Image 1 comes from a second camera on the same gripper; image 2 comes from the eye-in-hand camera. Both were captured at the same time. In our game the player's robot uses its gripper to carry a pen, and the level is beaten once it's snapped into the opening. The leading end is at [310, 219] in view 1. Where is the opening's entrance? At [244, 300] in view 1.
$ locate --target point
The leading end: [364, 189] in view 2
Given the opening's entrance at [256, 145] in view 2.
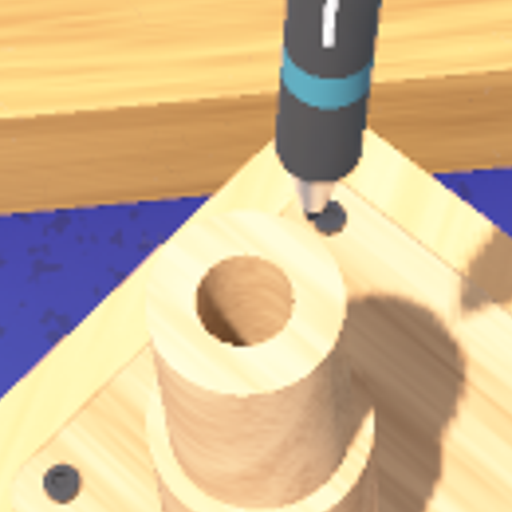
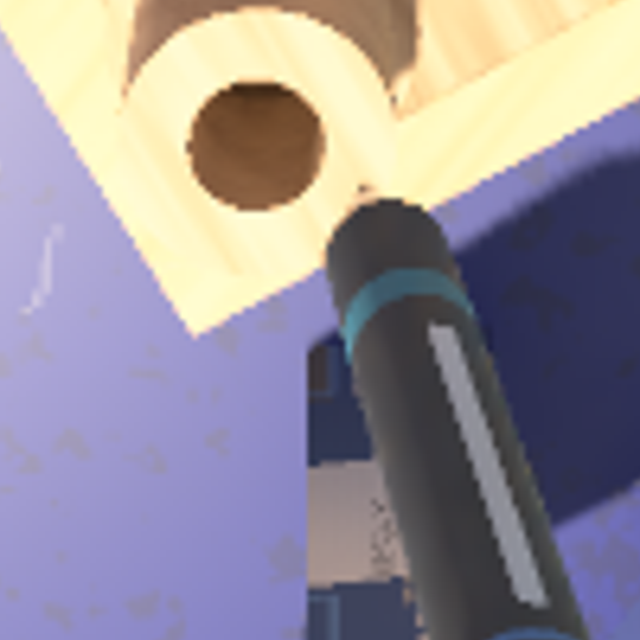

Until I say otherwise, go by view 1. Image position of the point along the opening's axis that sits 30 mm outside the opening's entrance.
[221, 118]

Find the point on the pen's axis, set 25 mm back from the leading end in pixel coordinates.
[328, 53]

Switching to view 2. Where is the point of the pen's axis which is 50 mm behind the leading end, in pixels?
[473, 531]

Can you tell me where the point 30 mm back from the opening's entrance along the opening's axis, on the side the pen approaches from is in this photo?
[248, 319]

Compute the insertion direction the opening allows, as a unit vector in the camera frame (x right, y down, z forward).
[0.10, -0.49, 0.87]

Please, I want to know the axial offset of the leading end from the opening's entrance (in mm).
9.5 mm

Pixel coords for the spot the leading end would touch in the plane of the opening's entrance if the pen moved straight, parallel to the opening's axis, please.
[362, 137]

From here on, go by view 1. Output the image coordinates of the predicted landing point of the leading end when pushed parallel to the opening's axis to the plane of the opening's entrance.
[315, 274]

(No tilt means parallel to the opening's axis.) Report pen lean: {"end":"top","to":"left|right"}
{"end":"top","to":"right"}

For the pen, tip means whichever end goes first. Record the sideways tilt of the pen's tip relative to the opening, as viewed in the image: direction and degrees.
Left, 5.9°

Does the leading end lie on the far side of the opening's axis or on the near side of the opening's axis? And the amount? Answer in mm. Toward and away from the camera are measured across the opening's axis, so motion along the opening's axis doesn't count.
Far side, 1.9 mm

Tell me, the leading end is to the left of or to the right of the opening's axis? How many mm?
Right, 6.6 mm

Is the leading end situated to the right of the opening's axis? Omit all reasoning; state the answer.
Yes

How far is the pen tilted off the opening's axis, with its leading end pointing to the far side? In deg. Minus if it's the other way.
-0.8

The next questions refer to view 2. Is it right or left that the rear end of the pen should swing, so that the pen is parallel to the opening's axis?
Left
